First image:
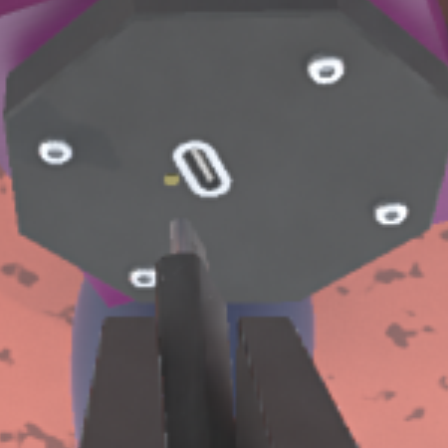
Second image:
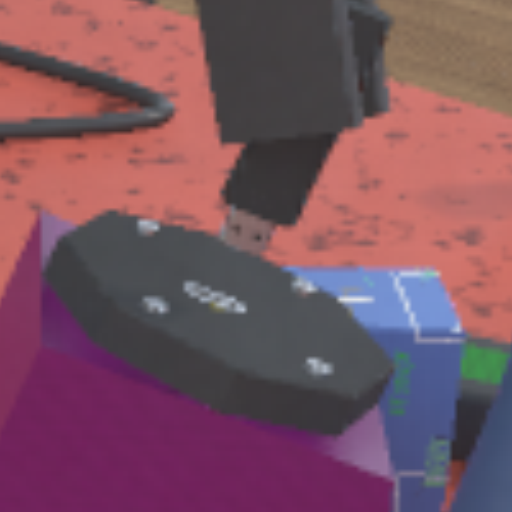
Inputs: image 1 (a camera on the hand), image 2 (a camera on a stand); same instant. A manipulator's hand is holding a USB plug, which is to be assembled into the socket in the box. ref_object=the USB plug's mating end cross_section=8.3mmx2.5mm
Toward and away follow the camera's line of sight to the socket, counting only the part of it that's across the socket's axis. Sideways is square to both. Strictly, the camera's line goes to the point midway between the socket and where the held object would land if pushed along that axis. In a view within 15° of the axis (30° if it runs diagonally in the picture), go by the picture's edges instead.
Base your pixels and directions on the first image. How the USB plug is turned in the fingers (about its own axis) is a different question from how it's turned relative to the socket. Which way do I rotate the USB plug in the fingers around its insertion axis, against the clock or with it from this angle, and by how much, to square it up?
With the clock, 21°
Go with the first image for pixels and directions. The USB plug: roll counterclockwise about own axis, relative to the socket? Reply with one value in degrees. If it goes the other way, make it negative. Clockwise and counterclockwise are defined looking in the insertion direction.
-2
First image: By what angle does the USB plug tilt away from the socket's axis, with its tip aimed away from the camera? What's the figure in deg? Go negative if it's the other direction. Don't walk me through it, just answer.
0
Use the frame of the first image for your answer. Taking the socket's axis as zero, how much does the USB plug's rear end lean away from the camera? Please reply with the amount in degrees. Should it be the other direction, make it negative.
0
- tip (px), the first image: (188, 237)
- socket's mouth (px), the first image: (202, 169)
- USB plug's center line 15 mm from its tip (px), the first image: (194, 340)
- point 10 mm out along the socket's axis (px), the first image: (206, 230)
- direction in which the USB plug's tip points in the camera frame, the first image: [0.02, -0.69, 0.73]
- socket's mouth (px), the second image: (214, 298)
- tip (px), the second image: (238, 247)
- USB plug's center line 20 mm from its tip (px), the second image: (289, 143)
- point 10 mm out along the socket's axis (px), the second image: (239, 247)
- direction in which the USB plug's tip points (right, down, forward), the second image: [-0.33, 0.85, 0.41]
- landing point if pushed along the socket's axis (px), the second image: (212, 302)
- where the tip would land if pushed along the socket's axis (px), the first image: (184, 172)
